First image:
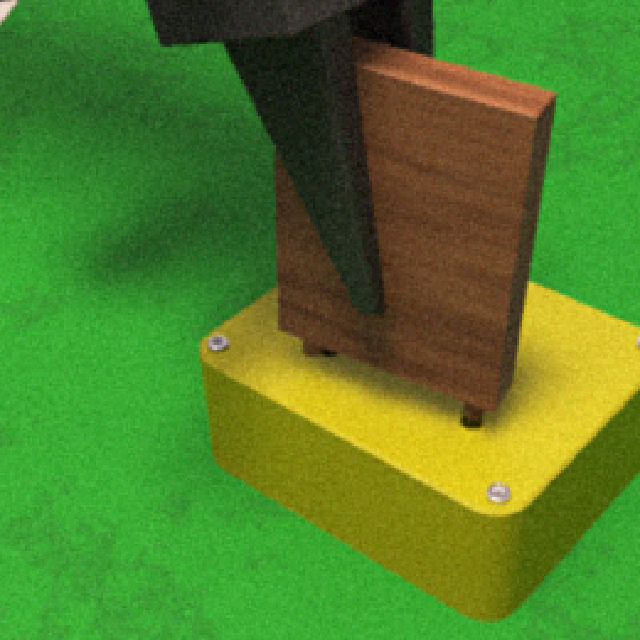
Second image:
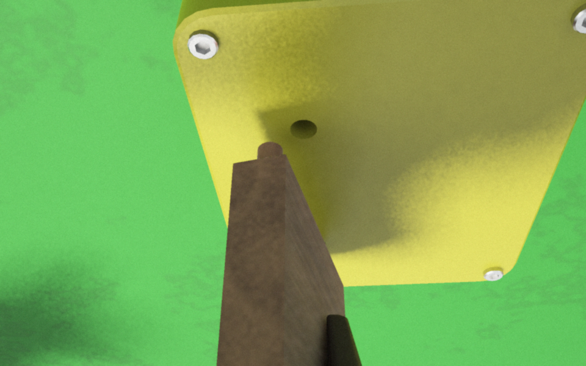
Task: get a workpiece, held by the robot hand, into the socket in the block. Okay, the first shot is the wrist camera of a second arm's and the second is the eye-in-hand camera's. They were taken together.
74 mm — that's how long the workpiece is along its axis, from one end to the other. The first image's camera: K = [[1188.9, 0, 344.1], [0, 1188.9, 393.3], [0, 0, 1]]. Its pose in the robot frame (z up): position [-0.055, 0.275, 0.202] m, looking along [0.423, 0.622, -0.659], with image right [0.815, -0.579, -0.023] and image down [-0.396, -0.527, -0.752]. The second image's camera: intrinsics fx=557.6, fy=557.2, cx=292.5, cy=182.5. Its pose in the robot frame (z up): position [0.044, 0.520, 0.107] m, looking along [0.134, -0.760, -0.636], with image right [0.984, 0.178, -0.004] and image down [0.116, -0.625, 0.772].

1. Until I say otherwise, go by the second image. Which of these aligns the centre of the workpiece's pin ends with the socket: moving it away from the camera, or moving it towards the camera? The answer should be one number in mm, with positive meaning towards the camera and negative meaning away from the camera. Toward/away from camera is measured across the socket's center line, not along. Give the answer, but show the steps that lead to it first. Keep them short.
The second image: tip at [297, 205], socket at [310, 194]
The first image: tip at [391, 382], socket at [398, 384]
Let g be the gap along the axis, d the offset away from the second image's camera, and s the offset to the right in the second image
s ≈ -2.7 mm
In the second image it looks 2.3 mm out along the axis: 0.78 g + 0.62 d + 0.01 s = 2.3
In the first image it looks 0.4 mm out along the axis: 0.76 g - 0.43 d + 0.49 s = 0.4
Solving: g = 2.6 mm, d = 0.5 mm
Final answer: 0.5

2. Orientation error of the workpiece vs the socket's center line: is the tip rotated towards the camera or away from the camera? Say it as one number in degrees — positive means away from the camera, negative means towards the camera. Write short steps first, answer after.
Tip at [297, 205]
30 mm back along its center line: [297, 344]
If it were straight, that would be at [297, 341]
The difference has a component of 3.7 px away from the camera
At about 2.35 px/mm, that's 3.7 / 2.35 = 1.6 mm
Its back end leans asin(1.6 / 30) = 3° that way, so its tip points towards the camera
Final answer: -3

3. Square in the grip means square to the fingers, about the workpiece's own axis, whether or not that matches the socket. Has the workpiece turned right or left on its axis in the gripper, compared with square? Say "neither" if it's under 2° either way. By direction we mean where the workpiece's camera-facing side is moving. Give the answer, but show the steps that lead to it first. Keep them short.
Across its tip, its midline runs from [286, 206] to [307, 203]
Square in the fingers, that would run from [286, 205] to [307, 205]
So it's rolled about 15° left
Final answer: left

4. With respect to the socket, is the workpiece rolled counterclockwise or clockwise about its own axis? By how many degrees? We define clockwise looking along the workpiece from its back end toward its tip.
10° counterclockwise

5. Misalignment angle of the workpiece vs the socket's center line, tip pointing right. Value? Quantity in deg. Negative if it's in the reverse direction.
0

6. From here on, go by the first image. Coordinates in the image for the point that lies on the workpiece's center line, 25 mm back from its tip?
[396, 289]

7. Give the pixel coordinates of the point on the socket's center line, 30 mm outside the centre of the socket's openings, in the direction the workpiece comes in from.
[399, 270]

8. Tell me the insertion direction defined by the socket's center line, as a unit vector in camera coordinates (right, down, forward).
[0.02, 0.75, 0.66]

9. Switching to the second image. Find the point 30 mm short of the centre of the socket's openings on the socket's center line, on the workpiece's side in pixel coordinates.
[312, 326]

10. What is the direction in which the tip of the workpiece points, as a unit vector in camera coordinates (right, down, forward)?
[0.00, -0.80, 0.59]

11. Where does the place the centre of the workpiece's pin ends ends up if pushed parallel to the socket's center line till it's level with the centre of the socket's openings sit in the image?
[297, 195]

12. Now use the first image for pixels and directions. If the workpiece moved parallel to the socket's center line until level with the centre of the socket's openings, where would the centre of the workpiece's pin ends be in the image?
[391, 391]

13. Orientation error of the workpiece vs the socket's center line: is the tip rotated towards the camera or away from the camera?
away

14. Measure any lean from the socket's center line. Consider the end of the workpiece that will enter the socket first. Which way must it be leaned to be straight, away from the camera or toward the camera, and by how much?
Toward the camera, 2°
